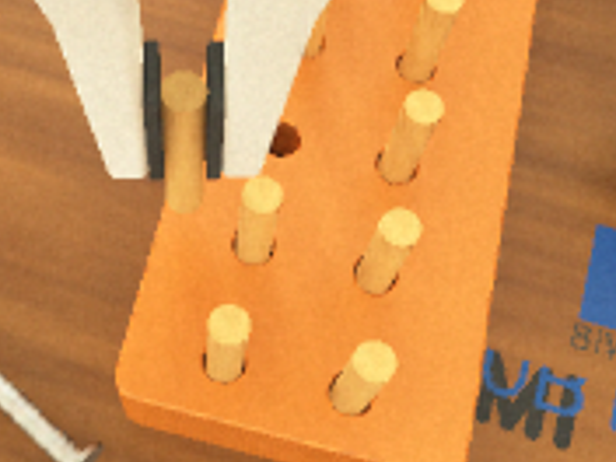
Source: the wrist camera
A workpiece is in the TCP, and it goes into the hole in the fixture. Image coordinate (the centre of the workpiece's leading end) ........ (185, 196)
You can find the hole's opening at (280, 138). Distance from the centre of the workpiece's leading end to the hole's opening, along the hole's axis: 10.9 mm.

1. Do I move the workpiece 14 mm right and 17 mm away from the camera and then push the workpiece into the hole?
Yes. It's already straight, so go ahead.

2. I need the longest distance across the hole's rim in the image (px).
40 px

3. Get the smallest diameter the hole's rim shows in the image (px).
35 px

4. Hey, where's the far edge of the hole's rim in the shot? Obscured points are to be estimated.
(282, 120)

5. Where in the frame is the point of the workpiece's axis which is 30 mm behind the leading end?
(184, 96)

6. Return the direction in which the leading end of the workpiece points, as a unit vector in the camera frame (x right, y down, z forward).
[0.01, 0.37, 0.93]

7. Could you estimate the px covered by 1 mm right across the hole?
6.0

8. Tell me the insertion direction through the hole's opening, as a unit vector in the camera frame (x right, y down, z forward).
[0.01, 0.37, 0.93]

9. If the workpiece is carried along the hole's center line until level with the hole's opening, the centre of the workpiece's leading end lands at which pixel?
(185, 223)

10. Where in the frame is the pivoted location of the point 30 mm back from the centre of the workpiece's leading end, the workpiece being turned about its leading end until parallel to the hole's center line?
(184, 96)
